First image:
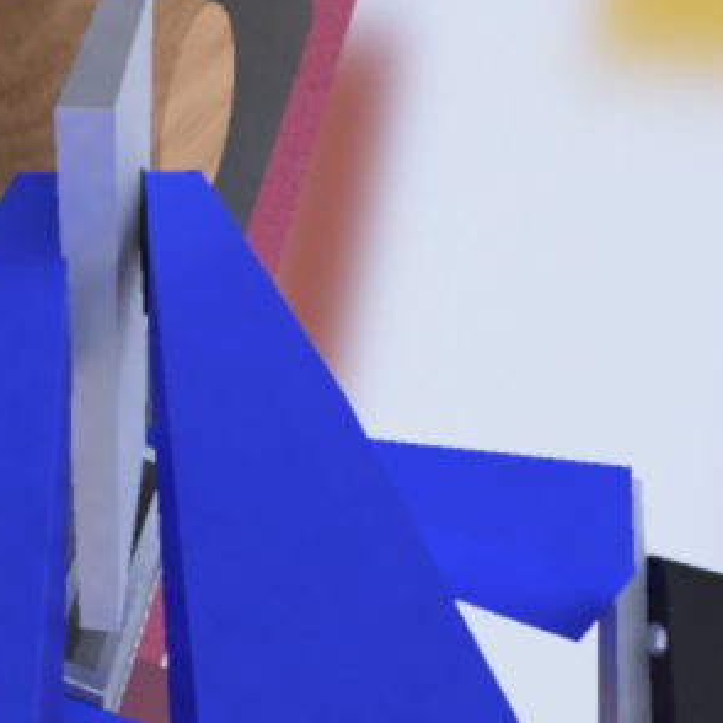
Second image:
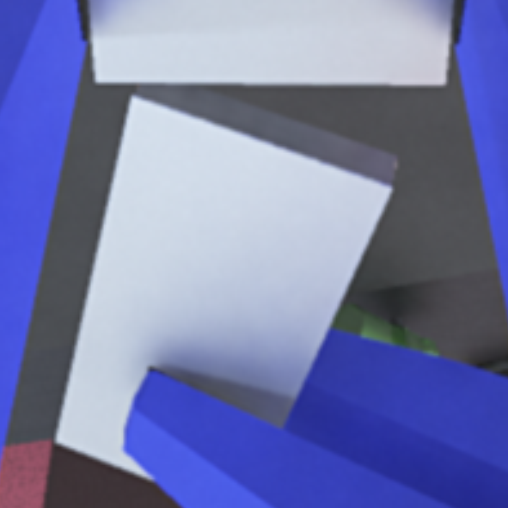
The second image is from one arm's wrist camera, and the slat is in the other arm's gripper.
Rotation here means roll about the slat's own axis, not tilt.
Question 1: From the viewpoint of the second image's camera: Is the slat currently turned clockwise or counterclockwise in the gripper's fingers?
Counterclockwise

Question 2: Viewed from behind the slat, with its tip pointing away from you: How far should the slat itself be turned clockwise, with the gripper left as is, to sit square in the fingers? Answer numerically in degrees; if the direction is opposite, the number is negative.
-8.4

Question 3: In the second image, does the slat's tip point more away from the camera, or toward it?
Toward
